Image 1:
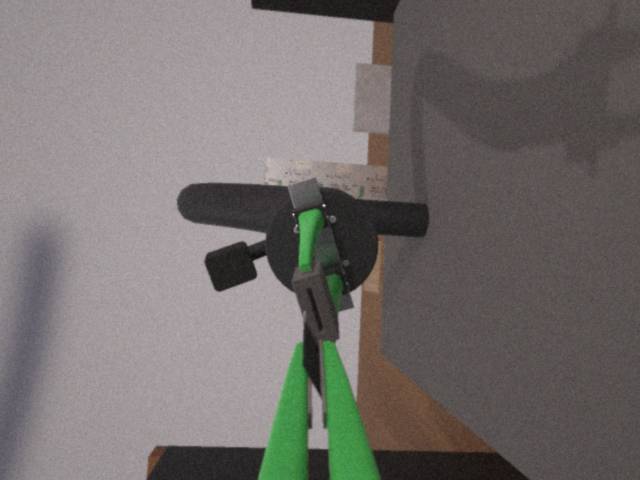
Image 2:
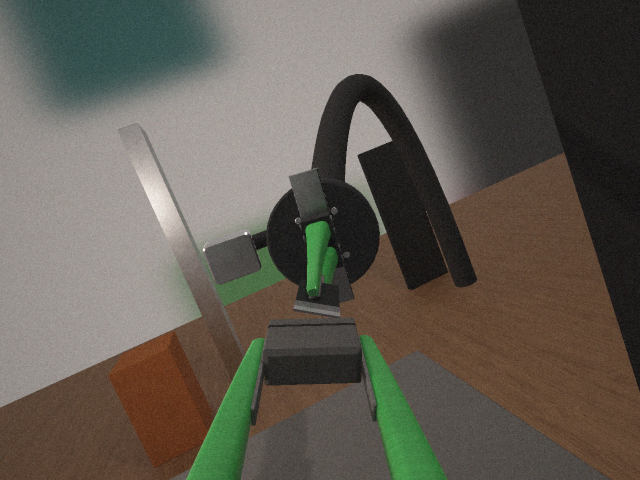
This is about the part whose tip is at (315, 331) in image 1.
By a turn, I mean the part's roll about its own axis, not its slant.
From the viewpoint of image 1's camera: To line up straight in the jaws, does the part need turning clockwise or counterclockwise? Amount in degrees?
clockwise, 25.6°
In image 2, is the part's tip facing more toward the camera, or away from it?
toward
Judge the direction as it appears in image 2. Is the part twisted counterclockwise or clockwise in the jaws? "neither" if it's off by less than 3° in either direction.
clockwise
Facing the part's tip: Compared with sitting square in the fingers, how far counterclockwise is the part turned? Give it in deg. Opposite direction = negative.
-25.6
